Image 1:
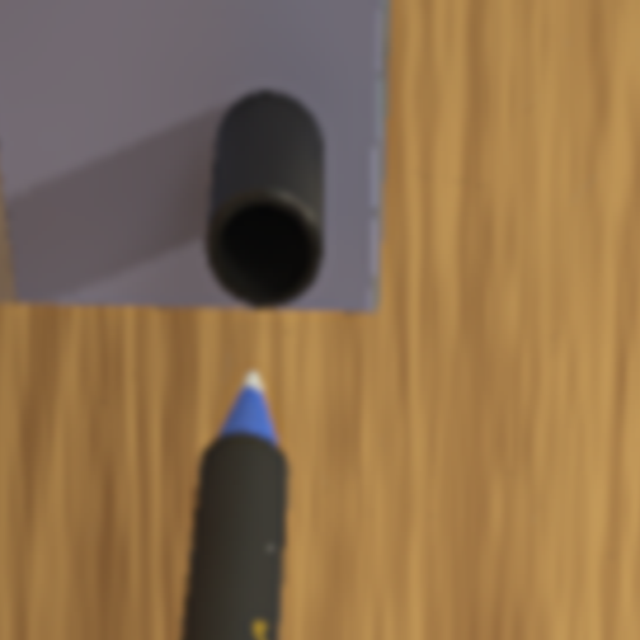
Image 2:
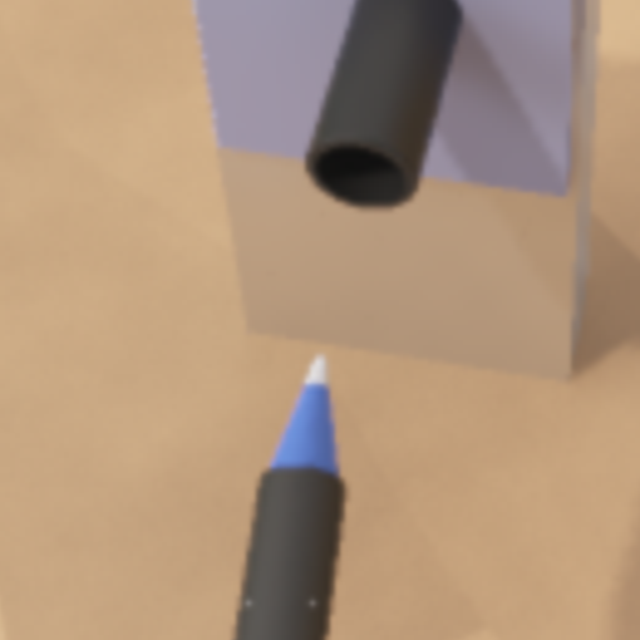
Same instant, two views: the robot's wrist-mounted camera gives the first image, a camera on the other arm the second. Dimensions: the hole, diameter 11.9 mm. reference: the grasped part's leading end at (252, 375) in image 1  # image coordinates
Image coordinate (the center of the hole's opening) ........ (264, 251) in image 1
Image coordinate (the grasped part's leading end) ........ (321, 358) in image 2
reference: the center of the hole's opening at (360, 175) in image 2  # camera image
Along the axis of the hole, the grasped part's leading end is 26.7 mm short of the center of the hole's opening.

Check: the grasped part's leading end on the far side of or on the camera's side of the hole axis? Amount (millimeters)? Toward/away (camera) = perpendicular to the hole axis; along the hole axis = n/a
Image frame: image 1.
1.5 mm to the far side
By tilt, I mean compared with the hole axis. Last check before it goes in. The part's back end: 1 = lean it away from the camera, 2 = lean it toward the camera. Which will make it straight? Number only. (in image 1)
2
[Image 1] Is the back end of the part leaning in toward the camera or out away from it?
away
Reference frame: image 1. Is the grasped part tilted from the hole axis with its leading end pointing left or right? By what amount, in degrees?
1 degree right
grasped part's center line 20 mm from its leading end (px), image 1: (243, 490)
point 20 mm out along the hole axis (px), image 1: (260, 333)
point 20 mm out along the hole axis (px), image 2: (322, 306)
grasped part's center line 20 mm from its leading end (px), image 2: (298, 513)
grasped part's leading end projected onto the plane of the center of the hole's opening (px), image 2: (372, 181)
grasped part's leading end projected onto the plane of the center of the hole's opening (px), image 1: (258, 262)
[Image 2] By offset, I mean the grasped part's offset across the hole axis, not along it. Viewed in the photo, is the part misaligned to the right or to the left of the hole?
Right
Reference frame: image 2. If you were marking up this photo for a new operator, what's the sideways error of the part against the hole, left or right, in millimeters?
Right, 1.5 mm
